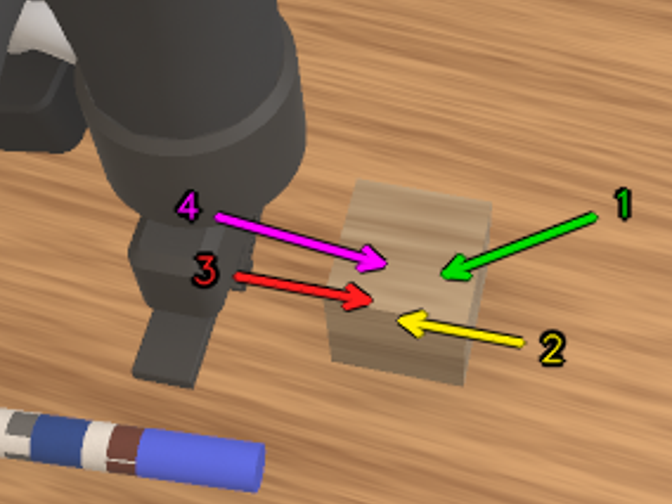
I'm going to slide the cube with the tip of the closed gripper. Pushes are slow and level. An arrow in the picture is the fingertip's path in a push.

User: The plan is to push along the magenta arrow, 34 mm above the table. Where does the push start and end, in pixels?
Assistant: From [218, 217] to [381, 263]

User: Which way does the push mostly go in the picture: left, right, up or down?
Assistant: right

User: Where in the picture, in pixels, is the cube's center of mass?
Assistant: [410, 283]

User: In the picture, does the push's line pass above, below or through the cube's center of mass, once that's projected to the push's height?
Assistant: Through it

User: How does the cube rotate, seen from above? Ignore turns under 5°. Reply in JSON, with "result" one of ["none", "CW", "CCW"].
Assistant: {"result": "none"}
